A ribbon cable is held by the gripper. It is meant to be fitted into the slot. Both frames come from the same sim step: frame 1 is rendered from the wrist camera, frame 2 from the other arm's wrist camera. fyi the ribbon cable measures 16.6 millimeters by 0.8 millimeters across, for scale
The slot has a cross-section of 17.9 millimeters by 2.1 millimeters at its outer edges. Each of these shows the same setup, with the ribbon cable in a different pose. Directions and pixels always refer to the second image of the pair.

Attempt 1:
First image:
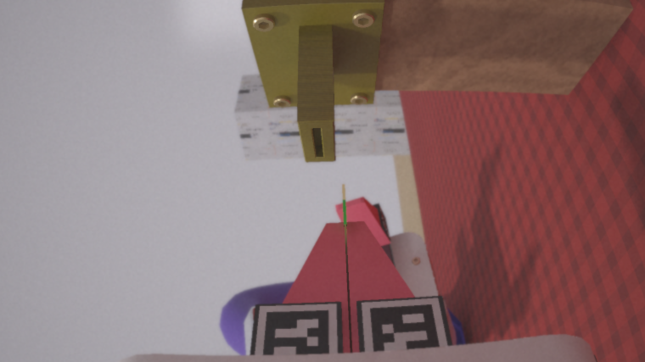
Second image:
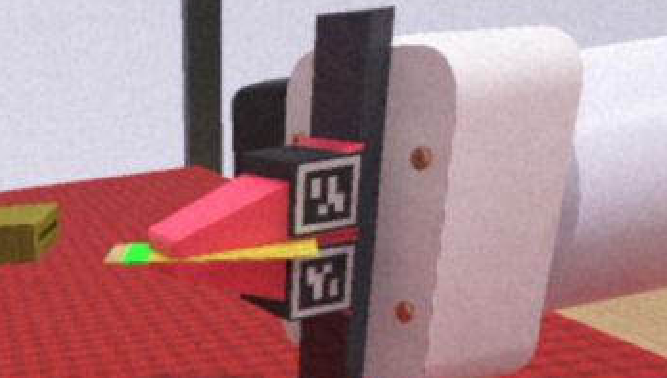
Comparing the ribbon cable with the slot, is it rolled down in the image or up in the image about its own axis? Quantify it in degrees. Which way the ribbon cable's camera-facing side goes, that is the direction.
Down, 1°
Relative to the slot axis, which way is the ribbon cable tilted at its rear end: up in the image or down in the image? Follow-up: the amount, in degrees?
Down, 1°
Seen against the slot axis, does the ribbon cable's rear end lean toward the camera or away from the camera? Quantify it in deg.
0°
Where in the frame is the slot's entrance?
x=48, y=231

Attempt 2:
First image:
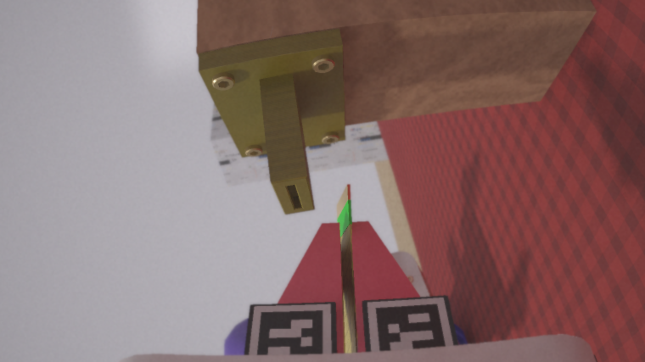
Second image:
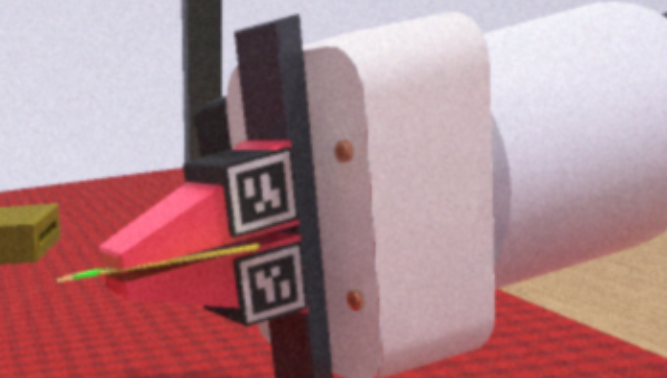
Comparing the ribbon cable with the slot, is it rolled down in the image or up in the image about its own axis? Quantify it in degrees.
Up, 11°
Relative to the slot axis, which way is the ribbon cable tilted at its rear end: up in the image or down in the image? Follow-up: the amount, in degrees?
Up, 7°
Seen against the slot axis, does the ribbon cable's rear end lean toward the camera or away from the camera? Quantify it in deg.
Toward, 3°
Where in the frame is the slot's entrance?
x=48, y=231

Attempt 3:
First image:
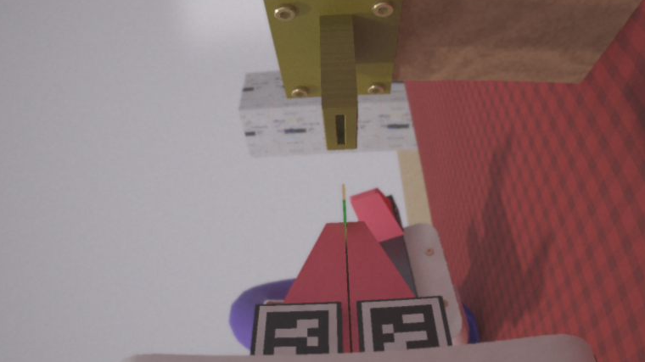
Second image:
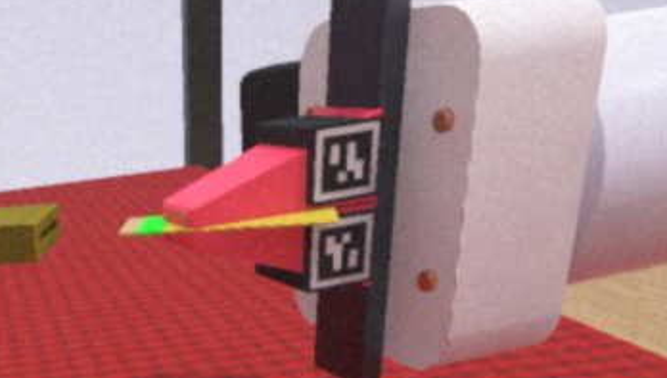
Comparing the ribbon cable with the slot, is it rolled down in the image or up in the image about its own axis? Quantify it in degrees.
0°
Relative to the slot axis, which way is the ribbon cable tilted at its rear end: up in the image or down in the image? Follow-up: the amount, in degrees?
0°
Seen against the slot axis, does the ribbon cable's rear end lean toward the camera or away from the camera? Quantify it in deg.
0°
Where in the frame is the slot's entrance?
x=48, y=231

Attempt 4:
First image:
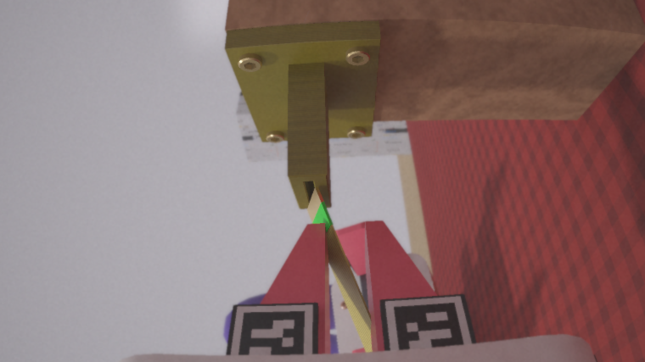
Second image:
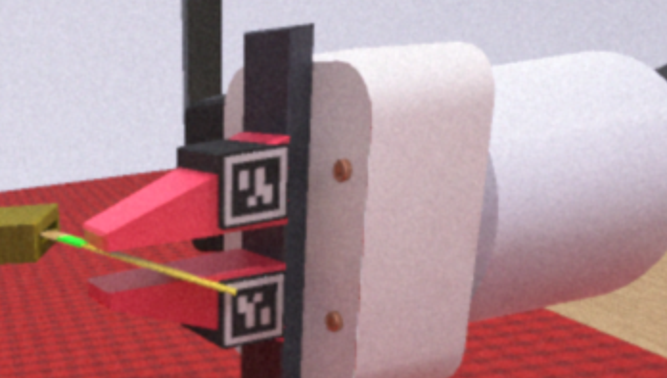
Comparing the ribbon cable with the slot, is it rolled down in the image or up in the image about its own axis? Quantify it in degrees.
Up, 12°
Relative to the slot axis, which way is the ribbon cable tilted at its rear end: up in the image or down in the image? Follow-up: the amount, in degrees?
Down, 20°
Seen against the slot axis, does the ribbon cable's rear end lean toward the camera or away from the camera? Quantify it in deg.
Away, 2°
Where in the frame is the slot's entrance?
x=48, y=231
